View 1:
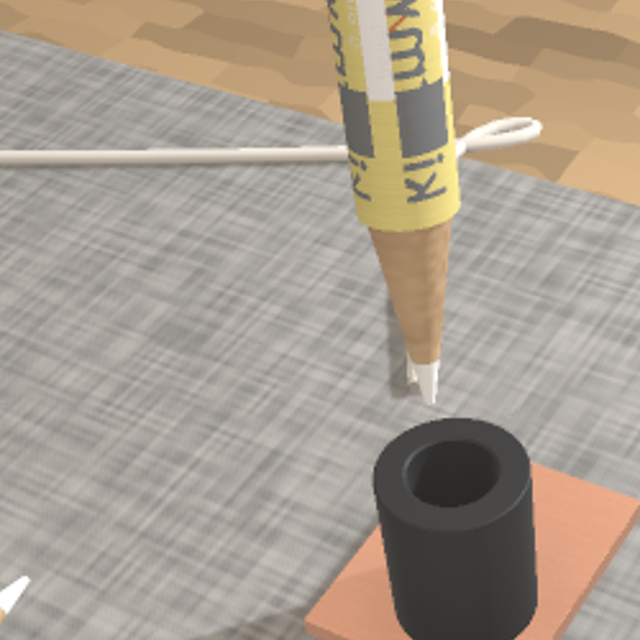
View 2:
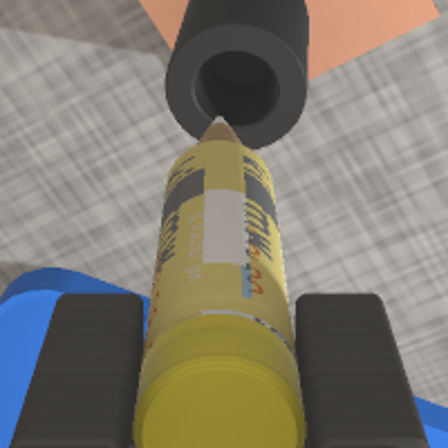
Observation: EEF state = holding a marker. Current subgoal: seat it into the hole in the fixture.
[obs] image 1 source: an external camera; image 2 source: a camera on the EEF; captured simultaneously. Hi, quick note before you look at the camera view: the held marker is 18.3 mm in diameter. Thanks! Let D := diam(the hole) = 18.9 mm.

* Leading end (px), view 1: x=430, y=402
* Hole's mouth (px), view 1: x=451, y=471
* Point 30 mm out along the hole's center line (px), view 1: x=438, y=359
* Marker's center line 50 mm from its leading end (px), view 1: x=402, y=153
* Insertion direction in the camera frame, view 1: [0.07, 0.64, 0.77]
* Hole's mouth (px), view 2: x=235, y=90
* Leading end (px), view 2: x=219, y=120
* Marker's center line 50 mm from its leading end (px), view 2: x=219, y=212
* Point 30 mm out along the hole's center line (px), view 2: x=224, y=154
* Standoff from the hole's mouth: 19 mm
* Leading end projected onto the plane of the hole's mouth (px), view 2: x=226, y=82
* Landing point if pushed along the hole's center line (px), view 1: x=438, y=469
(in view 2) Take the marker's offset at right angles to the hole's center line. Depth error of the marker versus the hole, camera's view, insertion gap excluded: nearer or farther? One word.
nearer
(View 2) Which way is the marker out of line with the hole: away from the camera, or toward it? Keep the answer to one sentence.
It is out of line toward the camera.
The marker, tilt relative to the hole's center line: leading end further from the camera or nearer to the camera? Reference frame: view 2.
Further
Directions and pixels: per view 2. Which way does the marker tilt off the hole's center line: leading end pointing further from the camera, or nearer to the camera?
Further
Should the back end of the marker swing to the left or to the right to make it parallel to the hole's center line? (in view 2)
Left
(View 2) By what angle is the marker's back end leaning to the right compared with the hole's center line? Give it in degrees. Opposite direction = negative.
3.3
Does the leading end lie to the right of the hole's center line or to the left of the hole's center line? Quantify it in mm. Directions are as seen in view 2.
Left, 2 mm
